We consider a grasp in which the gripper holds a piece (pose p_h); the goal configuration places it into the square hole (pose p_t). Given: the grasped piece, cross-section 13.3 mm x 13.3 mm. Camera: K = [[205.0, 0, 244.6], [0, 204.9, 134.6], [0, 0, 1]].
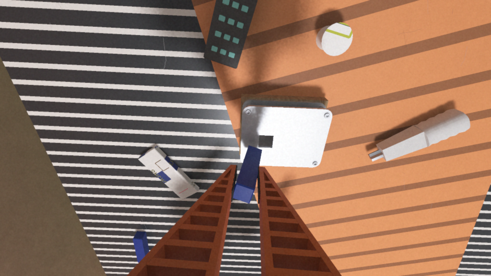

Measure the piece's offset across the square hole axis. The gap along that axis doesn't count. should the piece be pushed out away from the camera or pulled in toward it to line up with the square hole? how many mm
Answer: pulled in toward the camera, 5.1 mm
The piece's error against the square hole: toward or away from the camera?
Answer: Away
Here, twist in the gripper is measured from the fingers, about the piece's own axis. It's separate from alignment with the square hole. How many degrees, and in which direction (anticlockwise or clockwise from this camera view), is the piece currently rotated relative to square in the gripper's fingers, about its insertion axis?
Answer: 12.9°, clockwise
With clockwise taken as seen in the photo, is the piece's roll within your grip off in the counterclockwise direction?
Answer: No
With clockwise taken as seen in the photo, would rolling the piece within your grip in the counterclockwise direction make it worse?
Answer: No
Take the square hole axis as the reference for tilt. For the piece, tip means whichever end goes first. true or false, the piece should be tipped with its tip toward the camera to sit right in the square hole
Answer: true
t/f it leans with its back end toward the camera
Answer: true
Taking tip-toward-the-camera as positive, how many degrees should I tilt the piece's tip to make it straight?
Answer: 6.7 degrees
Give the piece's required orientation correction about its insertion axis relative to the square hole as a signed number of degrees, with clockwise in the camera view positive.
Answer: -13.2°
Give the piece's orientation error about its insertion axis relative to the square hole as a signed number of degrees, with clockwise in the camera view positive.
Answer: 13.2°
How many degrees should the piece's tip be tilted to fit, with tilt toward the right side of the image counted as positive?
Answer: -7.8°
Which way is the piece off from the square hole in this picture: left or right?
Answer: left
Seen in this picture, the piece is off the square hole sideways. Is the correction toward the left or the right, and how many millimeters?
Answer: Toward the right, 12.9 mm
